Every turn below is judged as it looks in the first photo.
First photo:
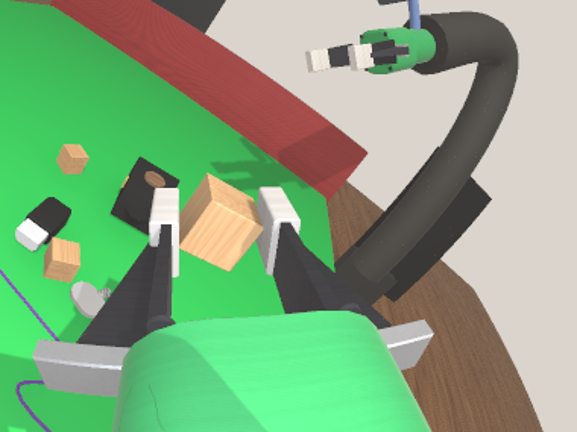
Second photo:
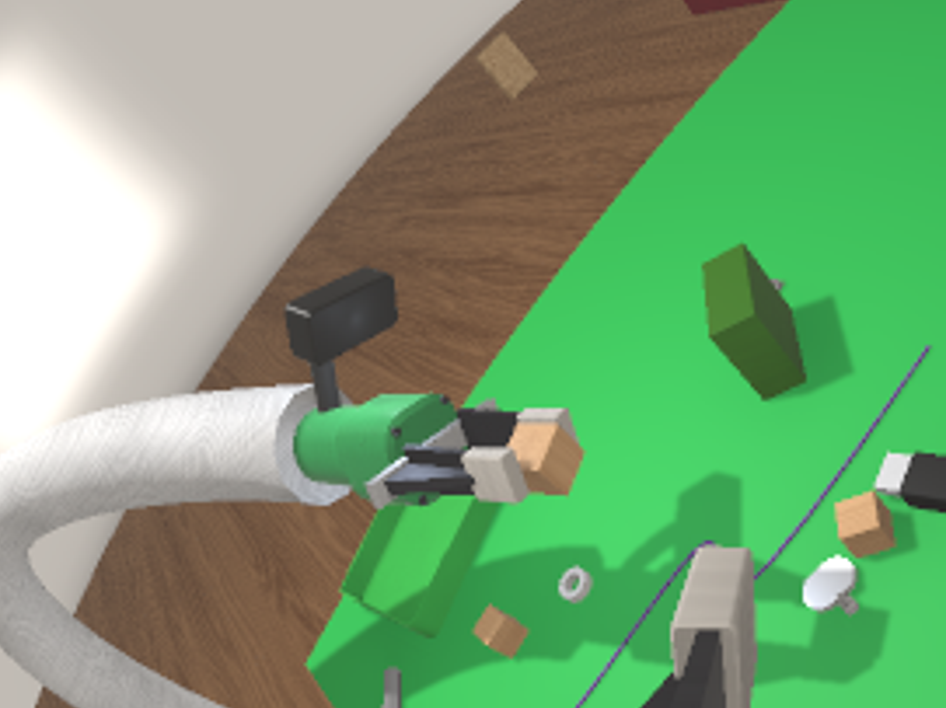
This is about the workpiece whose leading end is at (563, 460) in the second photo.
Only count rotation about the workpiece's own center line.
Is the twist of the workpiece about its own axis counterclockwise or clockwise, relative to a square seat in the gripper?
Clockwise
